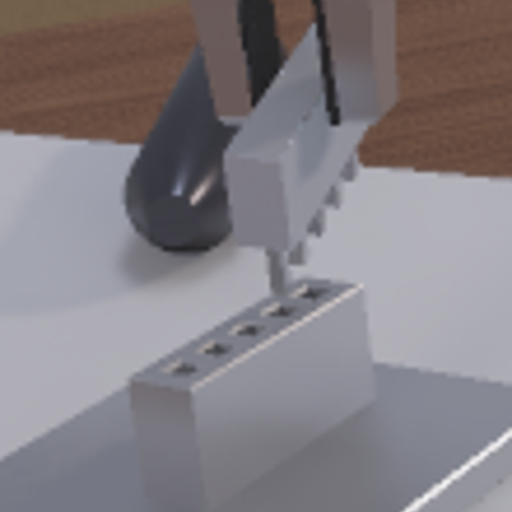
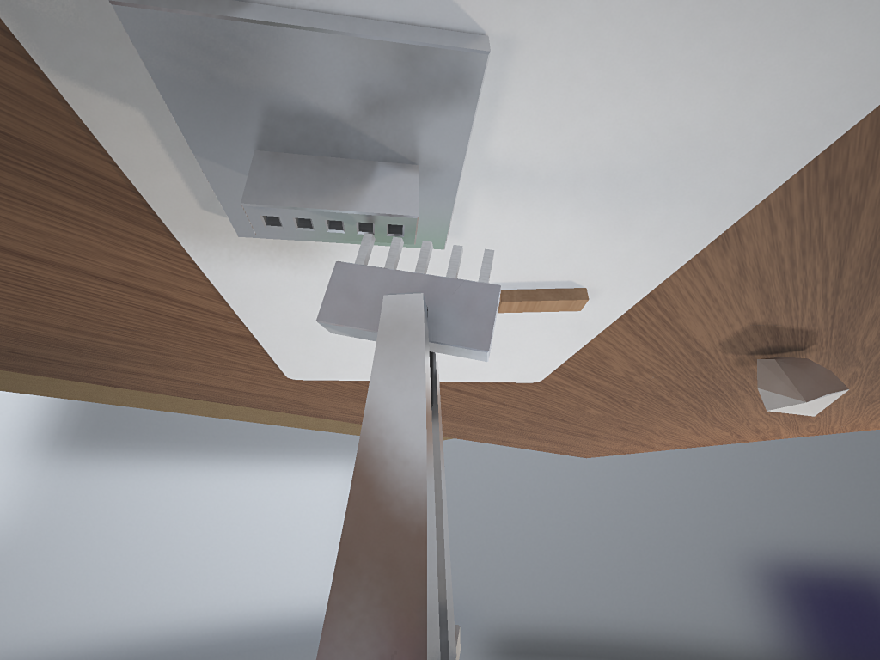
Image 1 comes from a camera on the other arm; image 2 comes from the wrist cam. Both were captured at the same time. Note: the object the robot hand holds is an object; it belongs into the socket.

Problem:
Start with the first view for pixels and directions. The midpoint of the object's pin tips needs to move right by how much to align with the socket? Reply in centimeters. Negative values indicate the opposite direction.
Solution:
-1.20
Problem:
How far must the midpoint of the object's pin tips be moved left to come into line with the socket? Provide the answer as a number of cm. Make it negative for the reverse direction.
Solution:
1.20
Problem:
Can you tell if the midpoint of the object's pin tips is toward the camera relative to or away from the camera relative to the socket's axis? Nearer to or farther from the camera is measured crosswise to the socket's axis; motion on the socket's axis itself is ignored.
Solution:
away
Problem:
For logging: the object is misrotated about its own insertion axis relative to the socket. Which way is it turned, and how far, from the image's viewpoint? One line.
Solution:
counterclockwise 13 degrees
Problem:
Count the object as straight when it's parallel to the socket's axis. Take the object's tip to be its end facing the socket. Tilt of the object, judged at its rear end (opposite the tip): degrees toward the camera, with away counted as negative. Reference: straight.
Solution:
16°
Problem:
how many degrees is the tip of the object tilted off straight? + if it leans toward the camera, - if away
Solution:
-16°
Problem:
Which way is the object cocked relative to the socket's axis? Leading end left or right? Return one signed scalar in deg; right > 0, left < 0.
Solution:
0
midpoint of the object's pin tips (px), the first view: (317, 231)
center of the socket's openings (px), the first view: (249, 328)
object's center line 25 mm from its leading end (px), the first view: (300, 95)
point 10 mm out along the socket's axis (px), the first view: (241, 265)
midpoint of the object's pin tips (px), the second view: (428, 243)
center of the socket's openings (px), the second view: (335, 226)
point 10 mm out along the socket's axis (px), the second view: (331, 257)
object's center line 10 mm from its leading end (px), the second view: (419, 278)
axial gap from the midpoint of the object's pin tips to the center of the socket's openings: 0.66 cm
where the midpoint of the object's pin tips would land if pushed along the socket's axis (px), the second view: (427, 223)
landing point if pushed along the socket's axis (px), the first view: (321, 271)
